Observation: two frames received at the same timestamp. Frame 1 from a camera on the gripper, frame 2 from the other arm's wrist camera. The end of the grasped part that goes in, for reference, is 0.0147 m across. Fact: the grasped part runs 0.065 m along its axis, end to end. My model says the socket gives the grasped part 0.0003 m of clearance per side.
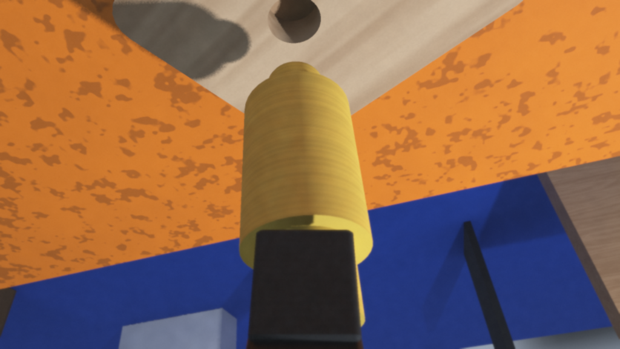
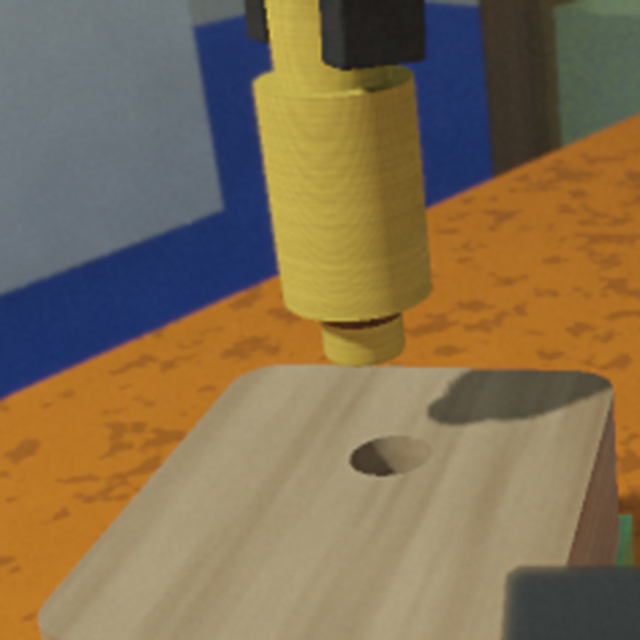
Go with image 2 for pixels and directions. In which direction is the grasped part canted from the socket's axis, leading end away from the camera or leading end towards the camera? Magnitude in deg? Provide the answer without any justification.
0 degrees
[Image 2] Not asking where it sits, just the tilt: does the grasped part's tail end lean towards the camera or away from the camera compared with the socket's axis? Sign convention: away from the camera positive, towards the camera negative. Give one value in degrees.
0
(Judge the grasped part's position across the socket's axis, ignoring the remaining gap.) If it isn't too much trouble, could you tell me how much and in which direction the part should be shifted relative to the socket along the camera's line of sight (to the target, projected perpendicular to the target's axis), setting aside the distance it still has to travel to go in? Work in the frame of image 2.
6.1 mm toward the camera
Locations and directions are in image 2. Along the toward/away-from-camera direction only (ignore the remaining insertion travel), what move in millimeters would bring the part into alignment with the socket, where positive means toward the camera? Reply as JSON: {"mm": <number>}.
{"mm": 6.1}
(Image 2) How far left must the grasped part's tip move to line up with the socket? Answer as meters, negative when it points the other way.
-0.0021
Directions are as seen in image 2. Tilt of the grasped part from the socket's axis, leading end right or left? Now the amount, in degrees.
Left, 1 degree
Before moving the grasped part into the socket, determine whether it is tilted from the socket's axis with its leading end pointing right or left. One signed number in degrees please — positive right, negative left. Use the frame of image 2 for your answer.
-1
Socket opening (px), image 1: (294,20)
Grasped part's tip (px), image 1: (295,82)
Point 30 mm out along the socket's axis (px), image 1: (301,92)
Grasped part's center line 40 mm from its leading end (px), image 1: (303,207)
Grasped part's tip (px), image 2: (365,350)
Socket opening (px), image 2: (390,455)
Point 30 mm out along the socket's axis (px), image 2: (372,306)
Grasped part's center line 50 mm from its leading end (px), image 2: (334,80)
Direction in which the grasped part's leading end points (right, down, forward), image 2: [0.02, 0.91, 0.42]
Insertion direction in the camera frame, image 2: [0.03, 0.91, 0.42]
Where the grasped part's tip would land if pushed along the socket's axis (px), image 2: (377,441)
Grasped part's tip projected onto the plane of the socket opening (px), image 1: (291,39)
